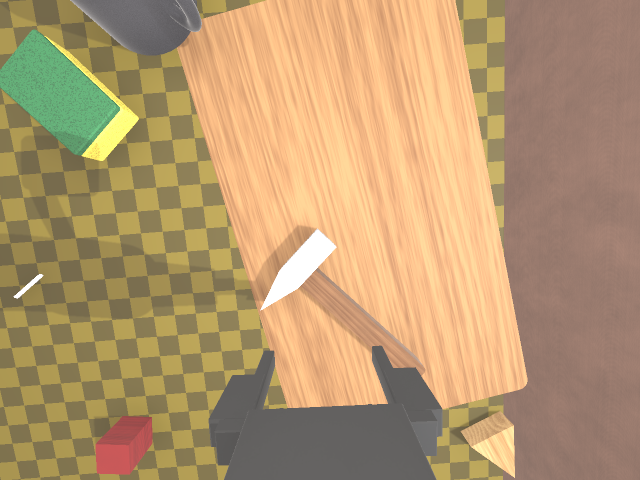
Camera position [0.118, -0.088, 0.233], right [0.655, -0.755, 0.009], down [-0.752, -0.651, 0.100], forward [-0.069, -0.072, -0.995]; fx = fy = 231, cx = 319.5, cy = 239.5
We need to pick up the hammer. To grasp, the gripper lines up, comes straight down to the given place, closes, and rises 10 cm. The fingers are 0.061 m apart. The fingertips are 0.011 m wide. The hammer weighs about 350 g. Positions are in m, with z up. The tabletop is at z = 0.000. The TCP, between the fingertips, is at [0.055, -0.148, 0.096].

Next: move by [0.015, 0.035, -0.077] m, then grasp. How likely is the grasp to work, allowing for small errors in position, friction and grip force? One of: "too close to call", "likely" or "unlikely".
likely
